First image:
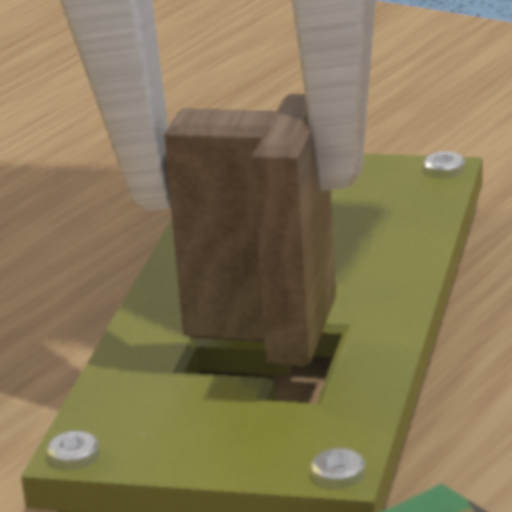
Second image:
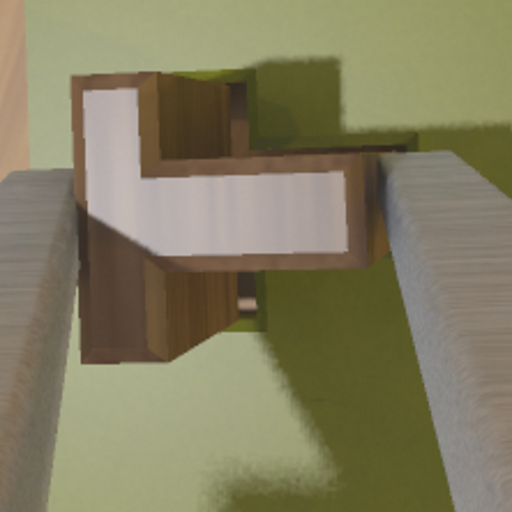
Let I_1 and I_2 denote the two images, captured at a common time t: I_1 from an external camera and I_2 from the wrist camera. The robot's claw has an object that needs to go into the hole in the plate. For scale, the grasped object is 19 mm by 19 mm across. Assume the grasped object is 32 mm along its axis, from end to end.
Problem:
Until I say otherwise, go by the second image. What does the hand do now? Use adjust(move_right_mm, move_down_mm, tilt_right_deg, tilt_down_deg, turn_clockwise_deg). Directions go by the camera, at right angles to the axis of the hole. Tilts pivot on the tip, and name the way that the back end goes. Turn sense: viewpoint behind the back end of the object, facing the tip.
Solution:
adjust(0.0, 0.0, 0, 0, 0)
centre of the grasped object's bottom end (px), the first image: (256,332)
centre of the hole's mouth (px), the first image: (258,358)
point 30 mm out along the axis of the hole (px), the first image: (243,162)
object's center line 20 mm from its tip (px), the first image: (246,201)
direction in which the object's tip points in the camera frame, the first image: [0.07, 0.87, 0.49]
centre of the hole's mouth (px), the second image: (286,198)
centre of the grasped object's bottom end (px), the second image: (280,200)
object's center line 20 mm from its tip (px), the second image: (243,208)
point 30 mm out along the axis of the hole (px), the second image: (230,211)
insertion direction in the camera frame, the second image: [0.25, 0.07, 0.97]
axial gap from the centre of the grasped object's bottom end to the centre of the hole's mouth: 4 mm
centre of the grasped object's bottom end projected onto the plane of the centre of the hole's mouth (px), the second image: (286,198)
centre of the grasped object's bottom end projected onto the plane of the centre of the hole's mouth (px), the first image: (258,358)
